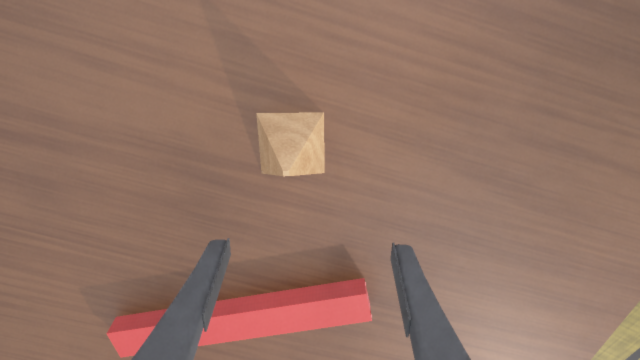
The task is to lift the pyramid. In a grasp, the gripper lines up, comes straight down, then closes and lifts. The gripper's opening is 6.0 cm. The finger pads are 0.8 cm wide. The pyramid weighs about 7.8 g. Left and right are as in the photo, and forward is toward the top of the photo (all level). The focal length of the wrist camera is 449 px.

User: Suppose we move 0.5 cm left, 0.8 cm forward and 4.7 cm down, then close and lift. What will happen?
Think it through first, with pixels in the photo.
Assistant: Open fingertips: (237, 171) and (368, 175)
Their height above the table: 2.5 cm
Way in: clear.
The fingers overlap it by 0.8 cm from their tips.
Width at the pads: 0.9 cm
Once gripped, the pads press on it about 25° from head-on.
Weight: about 7.8 g
Center of mass: (290, 151), 0.3 cm horizontally from the middle of where it's gripped
The pads can hold that.
Answer: It's held firmly, and lifts cleanly.
